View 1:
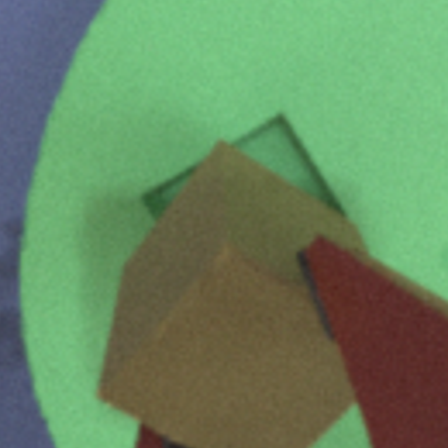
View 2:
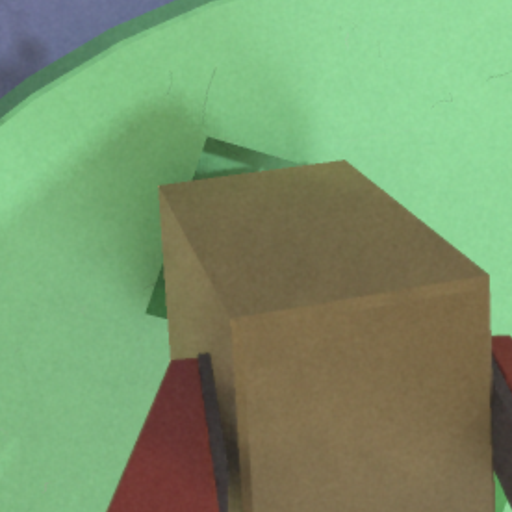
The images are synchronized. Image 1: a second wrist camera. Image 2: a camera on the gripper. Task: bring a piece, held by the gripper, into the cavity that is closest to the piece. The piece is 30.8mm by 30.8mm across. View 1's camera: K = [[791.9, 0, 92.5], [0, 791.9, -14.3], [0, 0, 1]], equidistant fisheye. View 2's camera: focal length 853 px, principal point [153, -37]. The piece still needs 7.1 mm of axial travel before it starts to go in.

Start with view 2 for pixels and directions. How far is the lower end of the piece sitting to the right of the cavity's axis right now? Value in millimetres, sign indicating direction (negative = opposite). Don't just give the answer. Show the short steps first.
Leading end at [256, 262], cavity at [261, 248]
Gap along the axis ≈ 7.1 mm
Pushed straight in, it lands at [244, 243]
Its miss has a component of 17.5 px to the left
Scale that way ≈ 5.67 px/mm
Offset = 17.5 / 5.67 = 3.1 mm
Answer: -3.1
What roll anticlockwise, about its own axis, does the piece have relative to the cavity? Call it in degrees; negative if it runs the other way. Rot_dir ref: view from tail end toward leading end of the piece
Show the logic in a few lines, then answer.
Across its leading end, its midline runs from [169, 276] to [341, 249]
Matched to the cavity, that would run from [174, 240] to [335, 283]
So it's rolled about 23° anticlockwise
Answer: +23
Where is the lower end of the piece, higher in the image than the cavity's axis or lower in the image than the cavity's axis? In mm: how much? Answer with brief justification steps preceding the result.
Leading end at [256, 262], cavity at [261, 248]
Gap along the axis ≈ 7.1 mm
Pushed straight in, it lands at [244, 243]
Its miss has a component of 6.0 px toward the top of the picture
Scale that way ≈ 5.66 px/mm
Offset = 6.0 / 5.66 = 1.1 mm
Answer: Higher, 1.1 mm
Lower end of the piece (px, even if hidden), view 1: [239, 244]
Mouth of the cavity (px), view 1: [252, 220]
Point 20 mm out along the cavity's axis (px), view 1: [259, 269]
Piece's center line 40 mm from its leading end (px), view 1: [250, 371]
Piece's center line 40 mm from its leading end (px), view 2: [363, 415]
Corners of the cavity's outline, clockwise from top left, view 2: [207, 136], [373, 185], [312, 354], [145, 313]
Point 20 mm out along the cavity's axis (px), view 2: [303, 306]
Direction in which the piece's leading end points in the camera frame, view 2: [-0.19, -0.10, 0.98]
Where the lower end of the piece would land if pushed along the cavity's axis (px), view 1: [238, 228]
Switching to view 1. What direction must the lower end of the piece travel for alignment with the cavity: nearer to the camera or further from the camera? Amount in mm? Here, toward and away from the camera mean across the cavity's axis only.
Nearer, 1.4 mm
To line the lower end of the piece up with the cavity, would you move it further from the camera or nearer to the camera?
Nearer
